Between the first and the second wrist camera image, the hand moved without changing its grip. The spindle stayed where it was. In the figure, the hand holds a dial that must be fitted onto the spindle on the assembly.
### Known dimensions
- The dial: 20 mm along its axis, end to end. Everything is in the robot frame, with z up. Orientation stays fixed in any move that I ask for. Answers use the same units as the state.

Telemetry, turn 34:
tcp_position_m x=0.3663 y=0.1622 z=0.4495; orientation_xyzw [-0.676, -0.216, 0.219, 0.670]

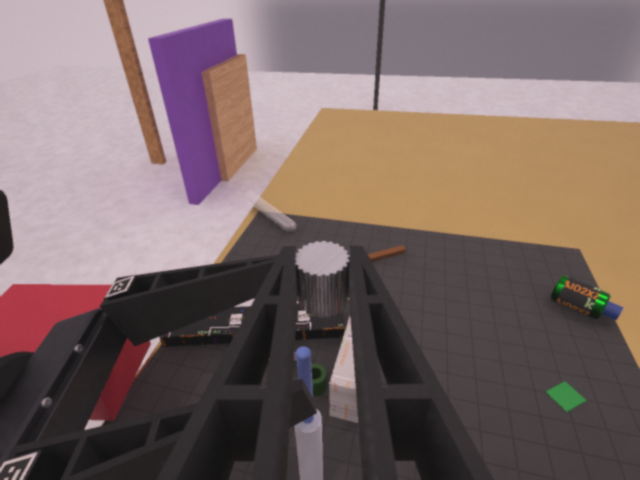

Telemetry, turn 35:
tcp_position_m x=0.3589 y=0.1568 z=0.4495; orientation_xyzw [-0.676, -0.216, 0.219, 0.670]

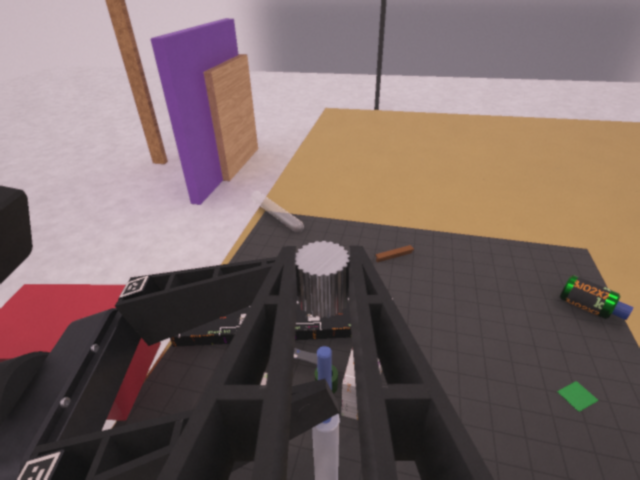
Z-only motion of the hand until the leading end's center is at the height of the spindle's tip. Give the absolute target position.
x=0.3589 y=0.1568 z=0.4151
